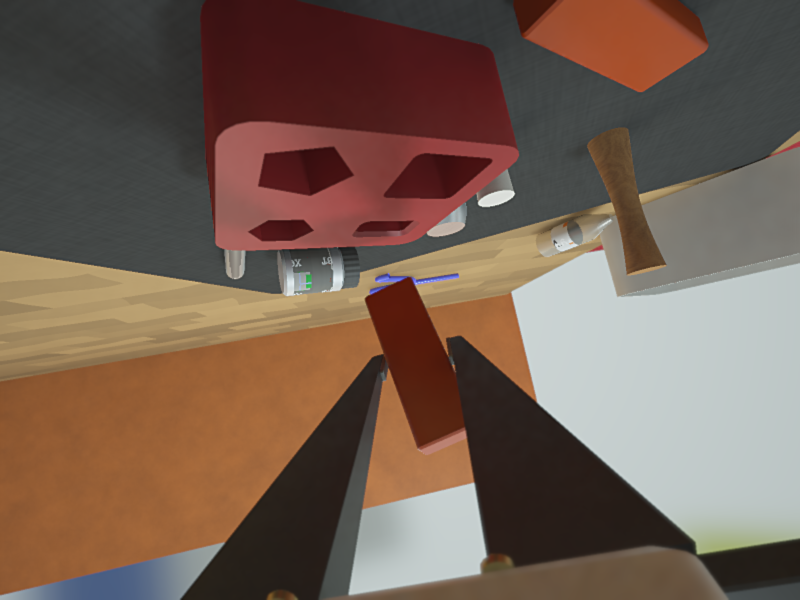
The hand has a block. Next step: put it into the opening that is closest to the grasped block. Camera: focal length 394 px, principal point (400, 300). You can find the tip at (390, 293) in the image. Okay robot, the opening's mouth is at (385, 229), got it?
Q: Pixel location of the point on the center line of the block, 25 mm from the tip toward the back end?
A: (408, 336)
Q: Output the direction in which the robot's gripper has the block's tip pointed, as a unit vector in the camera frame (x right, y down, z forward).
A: [-0.33, -0.77, 0.54]
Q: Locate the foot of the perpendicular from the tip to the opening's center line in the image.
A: (397, 289)
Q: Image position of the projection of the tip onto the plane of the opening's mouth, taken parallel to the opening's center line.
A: (379, 235)
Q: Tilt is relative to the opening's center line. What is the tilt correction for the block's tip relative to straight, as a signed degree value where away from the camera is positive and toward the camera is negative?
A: -25°
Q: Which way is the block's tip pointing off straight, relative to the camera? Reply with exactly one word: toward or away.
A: away
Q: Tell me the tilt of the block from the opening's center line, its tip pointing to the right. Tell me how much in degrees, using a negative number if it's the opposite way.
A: -10
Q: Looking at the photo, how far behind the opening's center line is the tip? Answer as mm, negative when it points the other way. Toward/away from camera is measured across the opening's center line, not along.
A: +6.7
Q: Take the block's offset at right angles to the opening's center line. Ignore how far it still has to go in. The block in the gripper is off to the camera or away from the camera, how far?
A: Away from the camera, 6.7 mm.
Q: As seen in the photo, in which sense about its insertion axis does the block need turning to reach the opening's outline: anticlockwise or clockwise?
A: clockwise
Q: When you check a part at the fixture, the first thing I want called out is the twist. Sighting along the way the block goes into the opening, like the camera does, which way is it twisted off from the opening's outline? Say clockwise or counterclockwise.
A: counterclockwise
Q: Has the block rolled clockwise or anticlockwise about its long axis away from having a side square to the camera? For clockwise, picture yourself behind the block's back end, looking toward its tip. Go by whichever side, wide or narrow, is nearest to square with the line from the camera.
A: Anticlockwise
